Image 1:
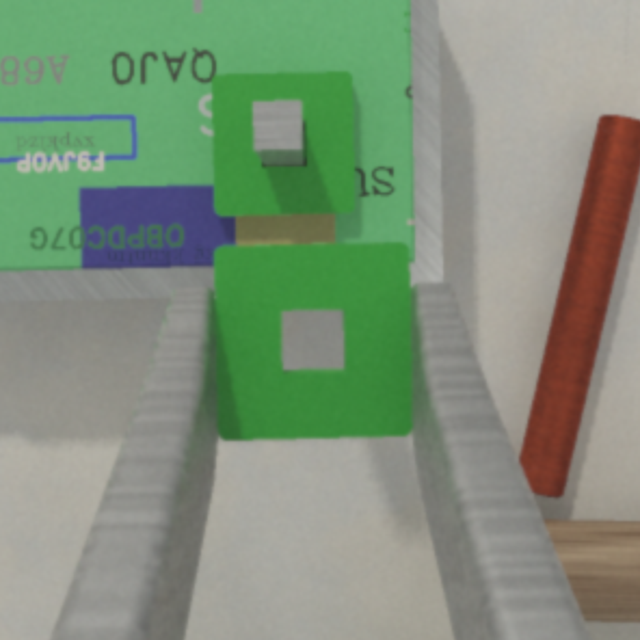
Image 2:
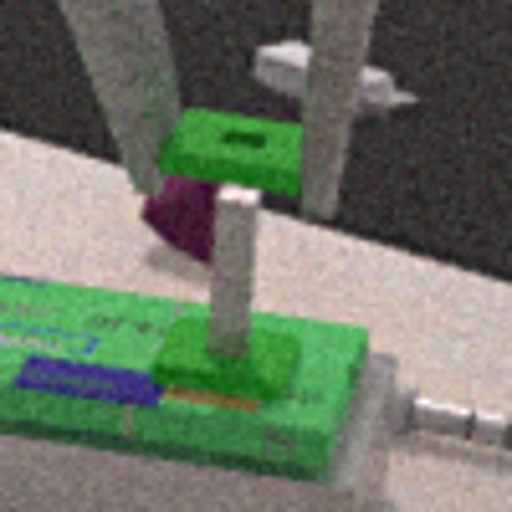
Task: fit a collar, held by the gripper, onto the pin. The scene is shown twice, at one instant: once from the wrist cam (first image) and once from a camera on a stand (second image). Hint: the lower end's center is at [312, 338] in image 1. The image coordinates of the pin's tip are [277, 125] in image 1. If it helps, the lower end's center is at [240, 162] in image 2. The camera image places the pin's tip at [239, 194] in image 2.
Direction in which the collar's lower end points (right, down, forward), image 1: [-0.03, -0.04, 1.00]
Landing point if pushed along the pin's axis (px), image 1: [312, 327]
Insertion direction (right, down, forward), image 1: [0.00, -0.04, 1.00]
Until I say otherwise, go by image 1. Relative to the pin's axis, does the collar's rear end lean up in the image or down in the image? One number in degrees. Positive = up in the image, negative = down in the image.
0
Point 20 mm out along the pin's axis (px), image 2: [247, 85]
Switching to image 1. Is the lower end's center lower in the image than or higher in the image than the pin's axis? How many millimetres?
Lower, 27 mm
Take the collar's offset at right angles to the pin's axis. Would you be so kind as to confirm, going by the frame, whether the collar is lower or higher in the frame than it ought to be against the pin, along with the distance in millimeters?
Lower, 27 mm
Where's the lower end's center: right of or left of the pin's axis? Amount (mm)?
Right, 5 mm
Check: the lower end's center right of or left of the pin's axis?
Right
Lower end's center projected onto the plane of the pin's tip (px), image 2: [233, 249]
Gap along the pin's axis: 15 mm
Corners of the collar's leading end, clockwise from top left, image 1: [215, 245], [405, 241], [408, 430], [220, 434]
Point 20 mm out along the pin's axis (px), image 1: [271, 107]
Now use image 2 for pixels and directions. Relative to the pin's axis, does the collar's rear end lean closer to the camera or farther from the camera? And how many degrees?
0°
